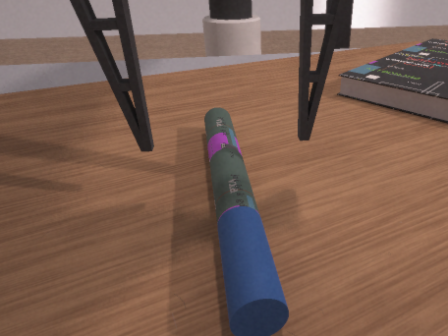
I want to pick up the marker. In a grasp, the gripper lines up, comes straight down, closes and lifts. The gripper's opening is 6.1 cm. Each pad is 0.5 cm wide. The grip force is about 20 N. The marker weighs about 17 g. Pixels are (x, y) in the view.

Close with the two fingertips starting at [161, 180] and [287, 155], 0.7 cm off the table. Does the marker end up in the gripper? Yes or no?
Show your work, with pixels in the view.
Way in: clear.
The fingers overlap it by 0.9 cm from their tips.
Width at the pads: 1.6 cm
Once gripped, the pads press on it about 10° from head-on.
Weight: about 17 g
Center of mass: [230, 181], 1.3 cm horizontally from the middle of where it's gripped
The pads can hold that.
Answer: Yes
